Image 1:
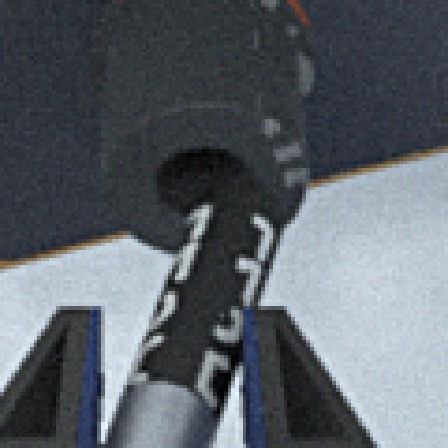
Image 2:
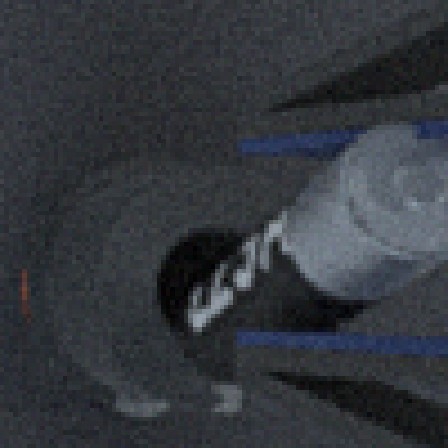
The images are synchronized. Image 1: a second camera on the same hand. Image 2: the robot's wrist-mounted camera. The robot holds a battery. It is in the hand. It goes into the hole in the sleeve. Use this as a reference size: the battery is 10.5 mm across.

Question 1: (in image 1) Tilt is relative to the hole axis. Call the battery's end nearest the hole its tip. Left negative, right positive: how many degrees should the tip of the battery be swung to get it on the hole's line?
-15°

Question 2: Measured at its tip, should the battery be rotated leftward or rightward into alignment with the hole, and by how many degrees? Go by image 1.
Leftward, 15°

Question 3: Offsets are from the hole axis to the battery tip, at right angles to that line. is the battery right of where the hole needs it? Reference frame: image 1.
yes

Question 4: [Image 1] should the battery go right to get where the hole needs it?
no

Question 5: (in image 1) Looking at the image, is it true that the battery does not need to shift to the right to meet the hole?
Yes
